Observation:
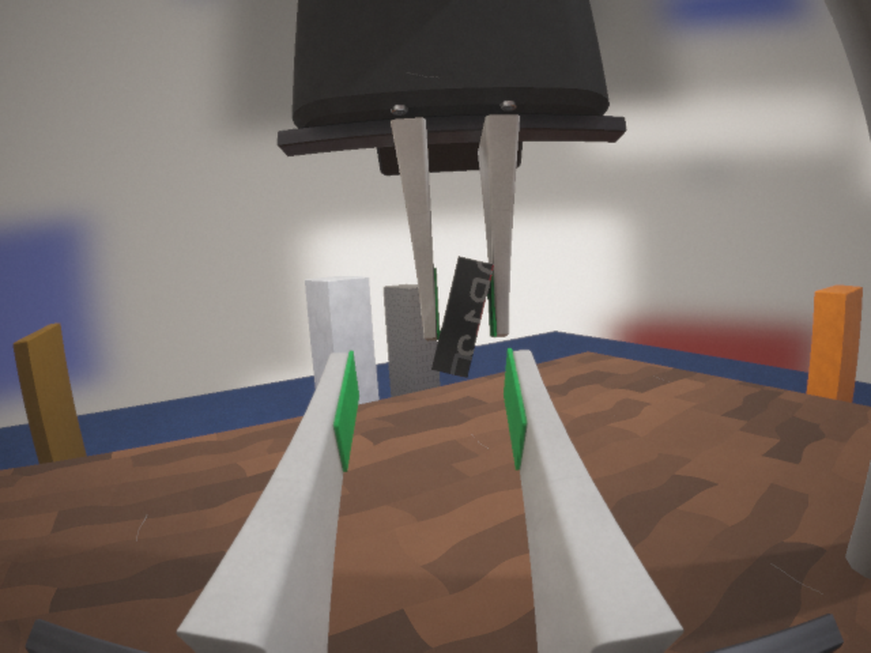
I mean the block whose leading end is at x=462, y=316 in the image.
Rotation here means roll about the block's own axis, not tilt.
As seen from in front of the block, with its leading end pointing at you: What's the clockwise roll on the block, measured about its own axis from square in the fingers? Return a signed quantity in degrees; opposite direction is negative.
16
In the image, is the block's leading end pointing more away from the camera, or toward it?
Toward
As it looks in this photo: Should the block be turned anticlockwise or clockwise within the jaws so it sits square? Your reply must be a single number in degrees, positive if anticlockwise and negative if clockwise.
16
